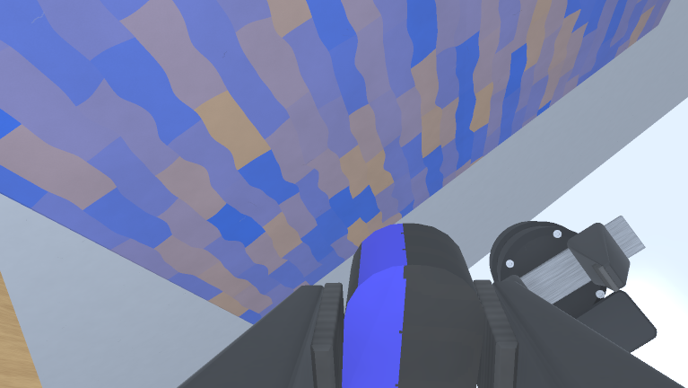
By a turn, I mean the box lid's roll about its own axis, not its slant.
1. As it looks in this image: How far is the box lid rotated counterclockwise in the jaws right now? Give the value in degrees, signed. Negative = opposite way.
-5
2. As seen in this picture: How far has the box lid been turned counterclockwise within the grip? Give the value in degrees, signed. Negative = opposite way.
-5
